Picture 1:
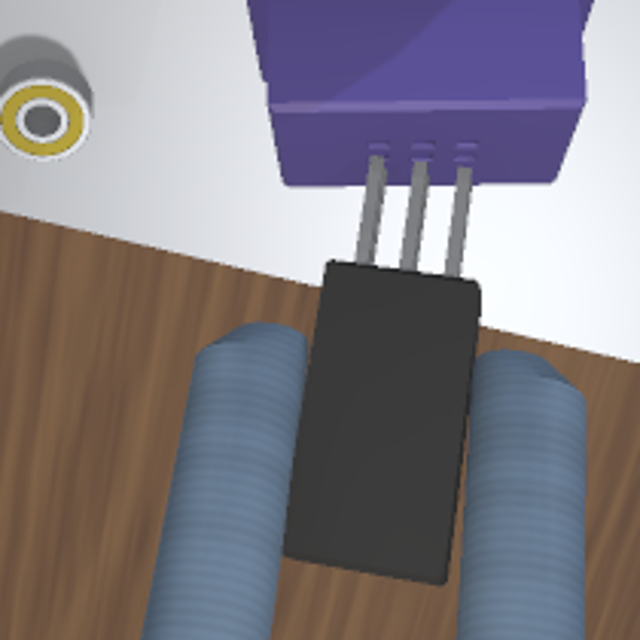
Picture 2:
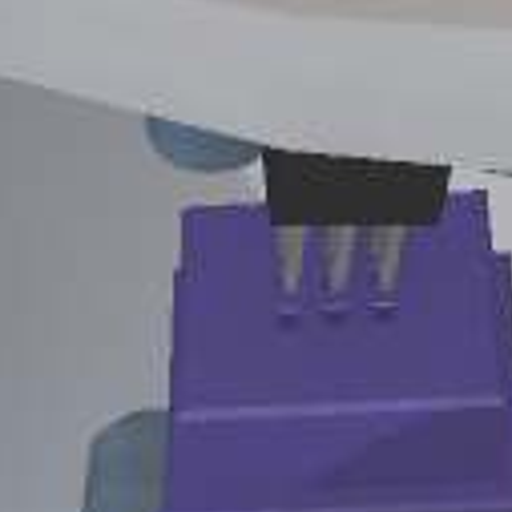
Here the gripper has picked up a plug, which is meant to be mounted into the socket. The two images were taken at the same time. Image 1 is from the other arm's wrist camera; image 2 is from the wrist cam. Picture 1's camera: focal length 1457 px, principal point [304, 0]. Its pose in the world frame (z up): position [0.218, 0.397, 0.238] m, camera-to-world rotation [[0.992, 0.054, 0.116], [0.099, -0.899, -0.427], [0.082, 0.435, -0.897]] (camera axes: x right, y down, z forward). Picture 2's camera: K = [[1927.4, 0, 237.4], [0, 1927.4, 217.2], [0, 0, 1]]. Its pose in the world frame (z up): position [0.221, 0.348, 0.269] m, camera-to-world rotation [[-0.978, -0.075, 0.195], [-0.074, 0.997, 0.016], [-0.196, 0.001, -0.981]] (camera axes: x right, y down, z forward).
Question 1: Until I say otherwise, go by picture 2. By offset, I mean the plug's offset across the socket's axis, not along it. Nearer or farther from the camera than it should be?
farther
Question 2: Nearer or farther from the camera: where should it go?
nearer
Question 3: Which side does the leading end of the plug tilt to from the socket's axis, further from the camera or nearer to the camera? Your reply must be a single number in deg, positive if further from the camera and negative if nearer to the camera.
-1
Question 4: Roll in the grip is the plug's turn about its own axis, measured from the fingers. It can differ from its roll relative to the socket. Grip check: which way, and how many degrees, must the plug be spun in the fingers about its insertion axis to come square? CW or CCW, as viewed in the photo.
CW 4°
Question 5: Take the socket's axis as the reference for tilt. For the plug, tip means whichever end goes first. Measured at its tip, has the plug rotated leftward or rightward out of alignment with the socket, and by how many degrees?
Leftward, 10°
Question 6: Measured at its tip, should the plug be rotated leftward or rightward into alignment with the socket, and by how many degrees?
Rightward, 10°
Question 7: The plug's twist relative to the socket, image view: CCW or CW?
CCW
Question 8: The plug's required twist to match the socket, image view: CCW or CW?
CW
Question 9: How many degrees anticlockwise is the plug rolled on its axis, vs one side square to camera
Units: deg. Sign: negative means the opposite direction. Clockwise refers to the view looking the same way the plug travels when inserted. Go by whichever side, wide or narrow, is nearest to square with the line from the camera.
13
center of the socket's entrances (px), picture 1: [422, 150]
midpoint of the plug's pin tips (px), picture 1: [422, 169]
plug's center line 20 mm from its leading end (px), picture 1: [370, 526]
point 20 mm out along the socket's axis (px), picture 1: [434, 515]
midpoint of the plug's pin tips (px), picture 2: [334, 267]
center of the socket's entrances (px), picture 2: [336, 296]
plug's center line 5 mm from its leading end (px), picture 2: [344, 205]
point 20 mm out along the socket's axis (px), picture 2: [308, 29]
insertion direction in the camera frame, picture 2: [0.10, 0.64, 0.76]
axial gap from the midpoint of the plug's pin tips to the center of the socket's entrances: 0.7 mm
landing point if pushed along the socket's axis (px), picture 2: [335, 275]
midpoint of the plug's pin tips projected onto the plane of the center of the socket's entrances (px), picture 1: [422, 158]
